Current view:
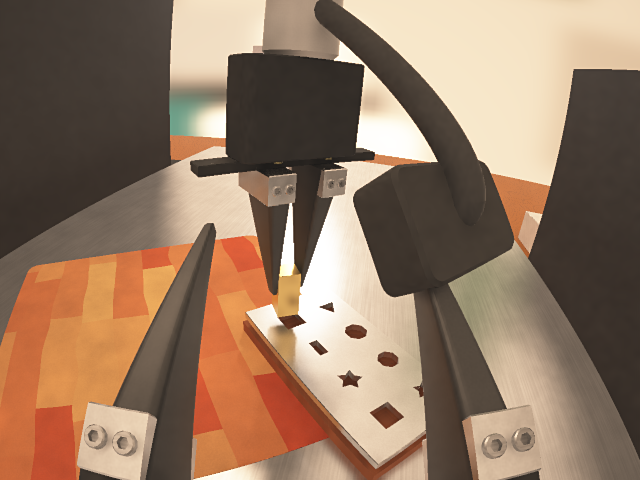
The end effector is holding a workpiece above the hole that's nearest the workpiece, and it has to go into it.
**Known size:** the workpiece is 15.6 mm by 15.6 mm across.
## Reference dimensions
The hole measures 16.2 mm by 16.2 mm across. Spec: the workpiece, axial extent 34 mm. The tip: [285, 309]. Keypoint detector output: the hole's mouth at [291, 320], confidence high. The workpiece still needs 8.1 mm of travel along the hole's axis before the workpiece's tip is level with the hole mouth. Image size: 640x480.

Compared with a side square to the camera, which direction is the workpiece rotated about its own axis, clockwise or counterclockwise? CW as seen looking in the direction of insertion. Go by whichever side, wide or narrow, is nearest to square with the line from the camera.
counterclockwise

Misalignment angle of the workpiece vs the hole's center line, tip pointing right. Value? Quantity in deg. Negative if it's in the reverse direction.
0

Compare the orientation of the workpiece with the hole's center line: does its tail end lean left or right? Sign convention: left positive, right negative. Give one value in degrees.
0

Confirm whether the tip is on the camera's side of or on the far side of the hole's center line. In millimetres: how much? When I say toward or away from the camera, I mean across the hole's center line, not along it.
1.6 mm to the far side

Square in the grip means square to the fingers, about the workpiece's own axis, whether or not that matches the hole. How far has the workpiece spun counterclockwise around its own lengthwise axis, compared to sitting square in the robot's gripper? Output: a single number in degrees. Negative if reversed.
-14

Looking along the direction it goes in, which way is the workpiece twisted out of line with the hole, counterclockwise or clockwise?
It's twisted 14° clockwise out of line.

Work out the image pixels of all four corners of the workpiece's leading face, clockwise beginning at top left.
[272, 304], [292, 302], [298, 314], [277, 317]

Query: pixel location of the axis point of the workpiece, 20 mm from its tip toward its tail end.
[286, 287]

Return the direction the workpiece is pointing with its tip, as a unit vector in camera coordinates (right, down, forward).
[-0.08, 0.90, 0.43]

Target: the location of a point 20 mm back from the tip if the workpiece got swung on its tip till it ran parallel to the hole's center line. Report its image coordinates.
[286, 287]

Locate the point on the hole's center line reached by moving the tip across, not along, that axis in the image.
[292, 311]

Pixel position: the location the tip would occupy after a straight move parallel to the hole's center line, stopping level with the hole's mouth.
[284, 318]
